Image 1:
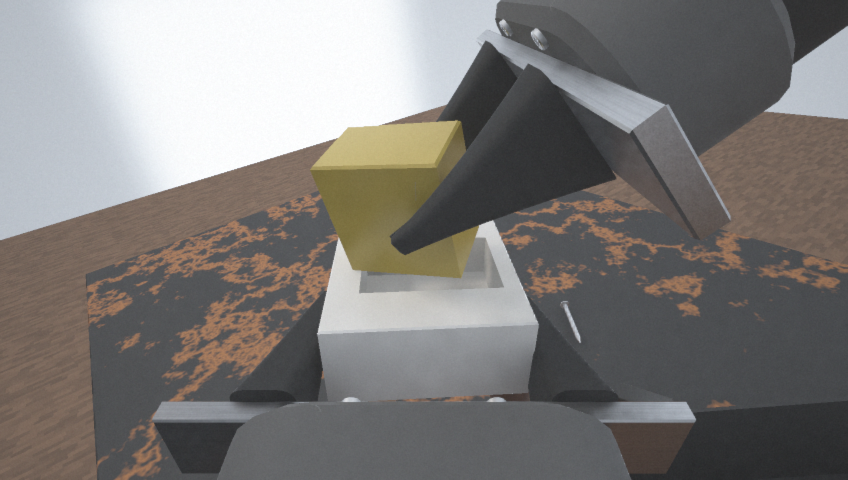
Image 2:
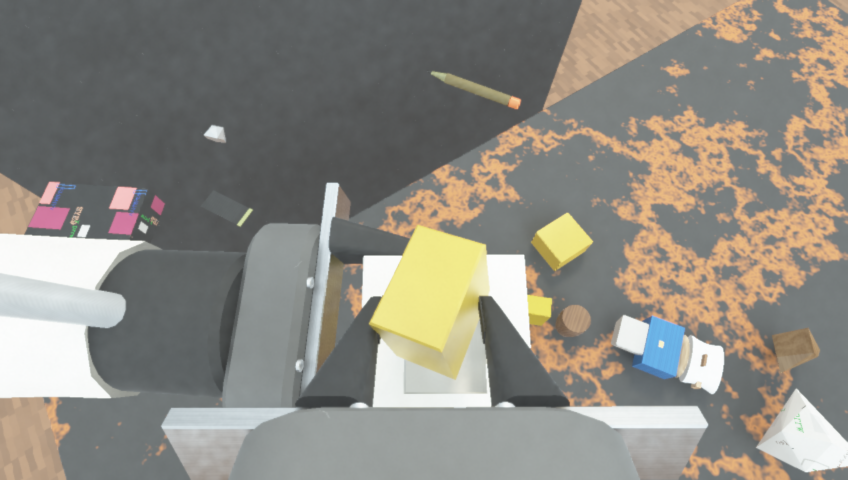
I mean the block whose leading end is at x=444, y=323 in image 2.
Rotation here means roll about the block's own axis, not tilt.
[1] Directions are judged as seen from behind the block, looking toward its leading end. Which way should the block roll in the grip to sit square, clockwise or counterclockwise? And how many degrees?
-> 24 degrees counterclockwise
